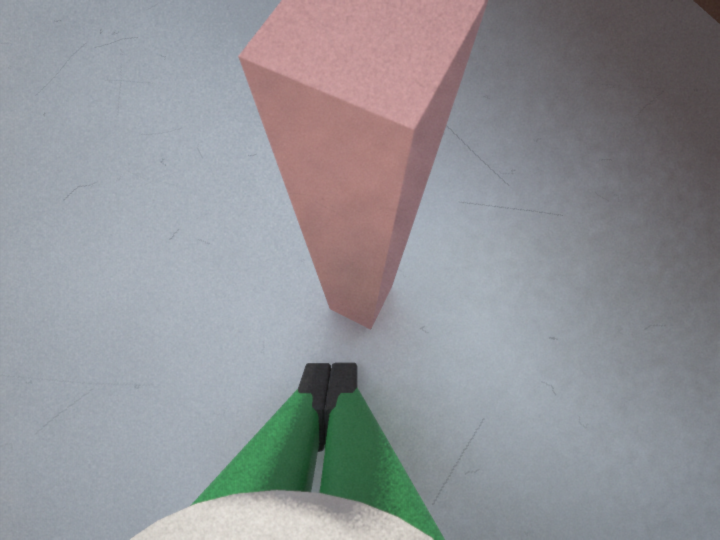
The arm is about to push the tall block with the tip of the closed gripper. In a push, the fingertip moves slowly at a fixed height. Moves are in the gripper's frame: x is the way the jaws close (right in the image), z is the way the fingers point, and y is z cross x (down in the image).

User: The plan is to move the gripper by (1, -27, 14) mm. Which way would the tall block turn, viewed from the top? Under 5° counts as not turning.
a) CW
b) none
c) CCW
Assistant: a

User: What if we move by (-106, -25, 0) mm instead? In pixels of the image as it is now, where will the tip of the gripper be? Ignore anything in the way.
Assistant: (39, 318)

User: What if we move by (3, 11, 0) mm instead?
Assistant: (339, 407)
